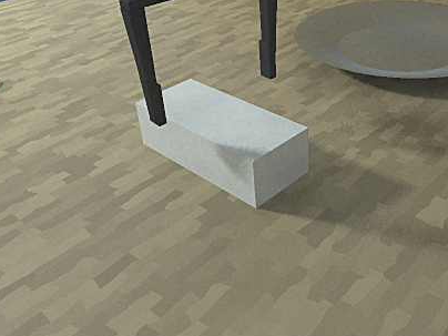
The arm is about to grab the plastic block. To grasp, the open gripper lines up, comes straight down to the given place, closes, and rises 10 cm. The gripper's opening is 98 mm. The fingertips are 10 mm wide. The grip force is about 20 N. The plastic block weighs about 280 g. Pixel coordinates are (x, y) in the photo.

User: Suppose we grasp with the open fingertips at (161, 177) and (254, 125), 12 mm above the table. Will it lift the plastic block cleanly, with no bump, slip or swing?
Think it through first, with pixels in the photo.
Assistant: Way in: clear.
The fingers overlap it by 28 mm from their tips.
Width at the pads: 58 mm
Once gripped, the pads press on it head-on.
Weight: about 280 g
Center of mass: (219, 136), 1 mm horizontally from the middle of where it's gripped
The pads can hold that.
Answer: Yes.
